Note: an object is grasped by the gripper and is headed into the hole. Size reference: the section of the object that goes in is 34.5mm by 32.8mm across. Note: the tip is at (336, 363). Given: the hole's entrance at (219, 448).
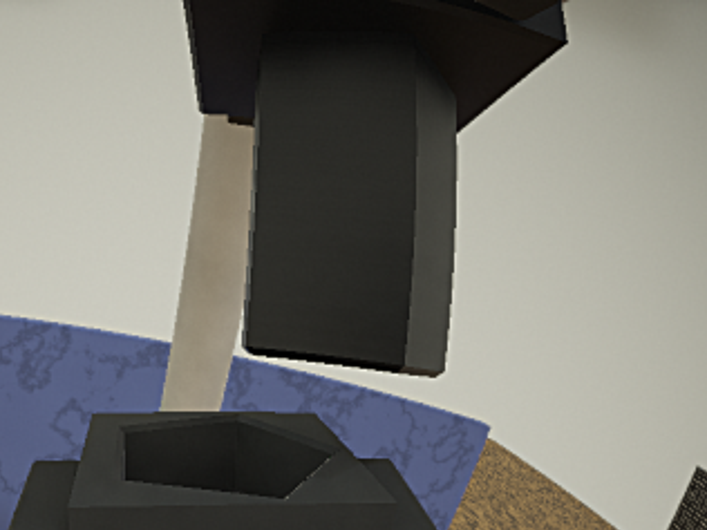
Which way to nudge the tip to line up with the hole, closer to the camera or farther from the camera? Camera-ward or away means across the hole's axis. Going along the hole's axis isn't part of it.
Closer
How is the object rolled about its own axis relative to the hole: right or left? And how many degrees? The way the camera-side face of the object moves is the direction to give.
8 degrees left
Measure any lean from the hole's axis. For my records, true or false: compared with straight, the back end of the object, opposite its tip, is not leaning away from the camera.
False
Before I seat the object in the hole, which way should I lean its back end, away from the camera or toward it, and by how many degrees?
Toward the camera, by 10 degrees.
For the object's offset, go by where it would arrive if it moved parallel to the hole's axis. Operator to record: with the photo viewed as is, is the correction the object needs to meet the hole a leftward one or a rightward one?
Leftward
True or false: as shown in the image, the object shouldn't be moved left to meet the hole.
False
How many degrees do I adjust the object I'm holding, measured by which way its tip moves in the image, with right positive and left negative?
2°
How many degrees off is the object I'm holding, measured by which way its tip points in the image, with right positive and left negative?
-2°
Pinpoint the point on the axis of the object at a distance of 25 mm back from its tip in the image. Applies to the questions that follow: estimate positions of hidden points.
(347, 207)
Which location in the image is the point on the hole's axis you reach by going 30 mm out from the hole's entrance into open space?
(224, 253)
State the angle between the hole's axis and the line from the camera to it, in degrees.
70
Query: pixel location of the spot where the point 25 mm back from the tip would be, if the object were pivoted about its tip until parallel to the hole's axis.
(345, 202)
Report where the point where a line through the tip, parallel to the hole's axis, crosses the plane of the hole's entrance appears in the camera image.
(328, 447)
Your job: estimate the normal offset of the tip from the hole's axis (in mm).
17.9
